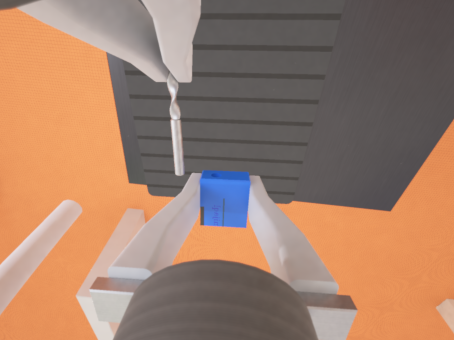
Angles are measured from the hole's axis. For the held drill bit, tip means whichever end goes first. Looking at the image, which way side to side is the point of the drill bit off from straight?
Right
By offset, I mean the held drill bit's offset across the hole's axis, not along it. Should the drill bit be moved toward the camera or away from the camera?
away from the camera
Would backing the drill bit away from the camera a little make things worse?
No
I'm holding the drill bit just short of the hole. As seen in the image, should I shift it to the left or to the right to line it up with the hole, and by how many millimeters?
To the right, 23 mm
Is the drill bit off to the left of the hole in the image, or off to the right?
It's off to the left.
